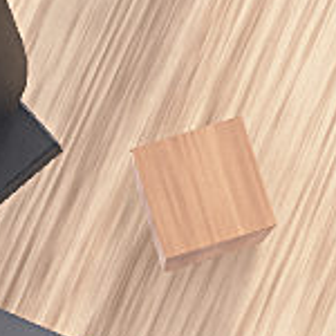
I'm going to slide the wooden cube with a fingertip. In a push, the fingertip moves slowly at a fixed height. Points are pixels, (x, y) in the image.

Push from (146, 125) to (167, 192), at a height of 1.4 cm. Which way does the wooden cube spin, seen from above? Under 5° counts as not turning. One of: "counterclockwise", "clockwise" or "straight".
counterclockwise
